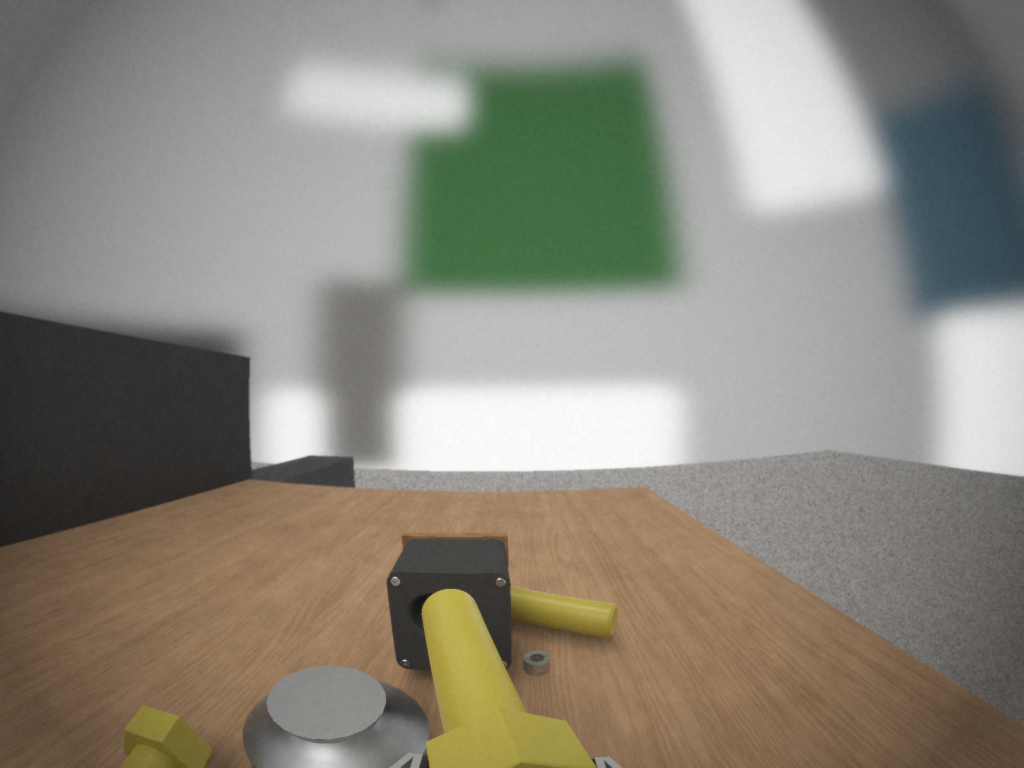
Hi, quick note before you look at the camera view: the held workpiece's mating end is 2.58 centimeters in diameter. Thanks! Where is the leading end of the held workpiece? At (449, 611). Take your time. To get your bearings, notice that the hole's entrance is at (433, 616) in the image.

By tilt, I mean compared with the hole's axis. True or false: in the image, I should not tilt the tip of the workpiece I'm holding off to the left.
True
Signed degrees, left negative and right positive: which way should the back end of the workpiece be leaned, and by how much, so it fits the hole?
-12°
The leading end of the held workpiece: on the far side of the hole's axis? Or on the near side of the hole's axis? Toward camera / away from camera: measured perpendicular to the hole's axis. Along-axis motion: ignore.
near side
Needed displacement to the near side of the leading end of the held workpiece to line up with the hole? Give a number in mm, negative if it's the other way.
-26
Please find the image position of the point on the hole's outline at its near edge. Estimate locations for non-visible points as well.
(436, 596)
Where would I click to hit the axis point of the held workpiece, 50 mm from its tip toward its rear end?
(469, 675)
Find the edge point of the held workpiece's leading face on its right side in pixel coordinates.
(472, 613)
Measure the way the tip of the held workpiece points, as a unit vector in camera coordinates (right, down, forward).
[-0.27, 0.02, 0.96]
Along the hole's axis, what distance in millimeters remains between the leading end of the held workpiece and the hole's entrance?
37 mm
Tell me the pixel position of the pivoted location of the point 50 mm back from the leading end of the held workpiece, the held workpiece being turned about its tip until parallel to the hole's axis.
(439, 674)
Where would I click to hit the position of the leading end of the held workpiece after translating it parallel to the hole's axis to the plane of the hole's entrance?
(454, 579)
